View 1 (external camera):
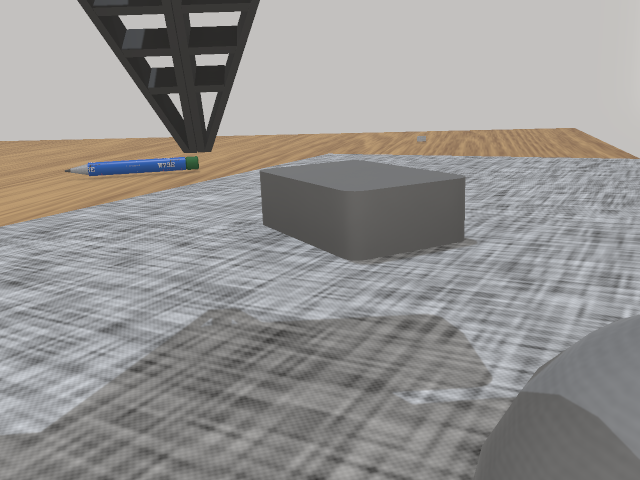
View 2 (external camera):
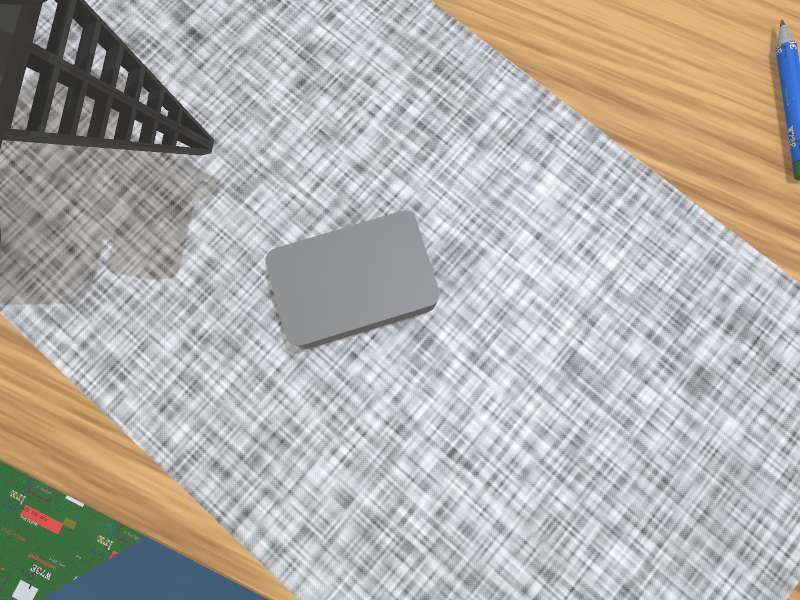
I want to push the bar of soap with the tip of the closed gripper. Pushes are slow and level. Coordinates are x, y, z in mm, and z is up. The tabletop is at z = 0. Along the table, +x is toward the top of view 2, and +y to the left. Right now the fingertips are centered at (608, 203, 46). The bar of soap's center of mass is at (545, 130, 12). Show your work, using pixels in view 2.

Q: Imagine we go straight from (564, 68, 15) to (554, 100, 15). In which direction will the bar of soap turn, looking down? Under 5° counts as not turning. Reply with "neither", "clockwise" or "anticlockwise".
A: Center of mass: (354, 281)
Path: (467, 247) to (409, 265)
Looking along the push, its line passes 1 mm left of the center of mass.
That leaves almost no lever to turn it.
Answer: neither
